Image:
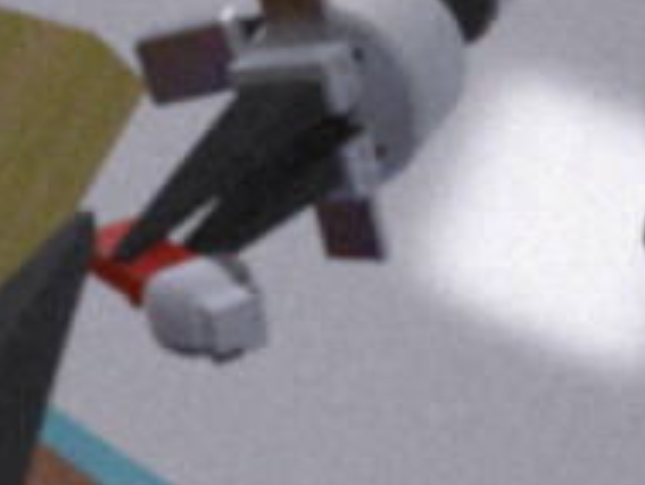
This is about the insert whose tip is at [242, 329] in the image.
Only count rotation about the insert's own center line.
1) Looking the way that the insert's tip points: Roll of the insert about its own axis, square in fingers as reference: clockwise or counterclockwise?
counterclockwise
